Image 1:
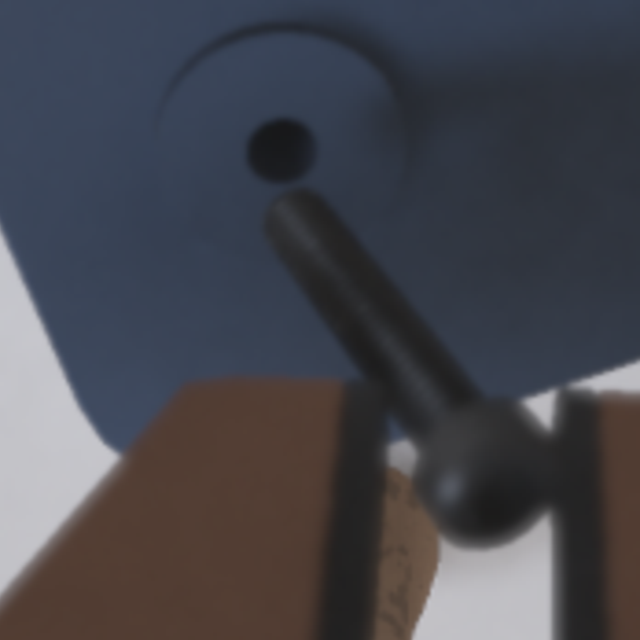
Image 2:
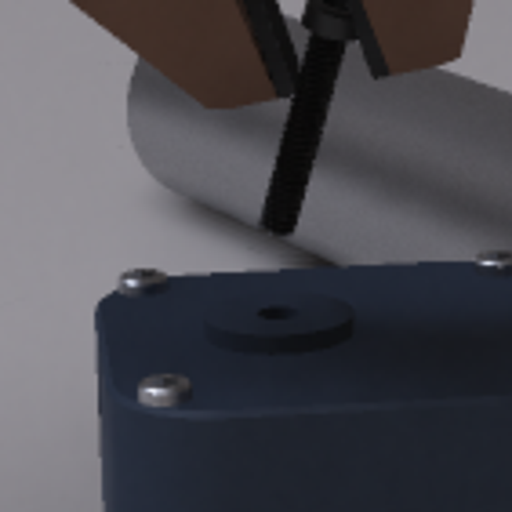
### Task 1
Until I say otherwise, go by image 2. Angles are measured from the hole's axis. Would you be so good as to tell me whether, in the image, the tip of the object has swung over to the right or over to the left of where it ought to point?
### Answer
It has swung 16° over to the left.

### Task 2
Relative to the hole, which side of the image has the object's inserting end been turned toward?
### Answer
Left

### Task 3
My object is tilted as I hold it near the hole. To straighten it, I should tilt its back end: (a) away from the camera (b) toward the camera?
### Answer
a

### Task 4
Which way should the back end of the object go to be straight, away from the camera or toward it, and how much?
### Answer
Away from the camera, 8 degrees.

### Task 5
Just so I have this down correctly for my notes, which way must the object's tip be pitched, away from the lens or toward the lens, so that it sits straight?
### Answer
Toward
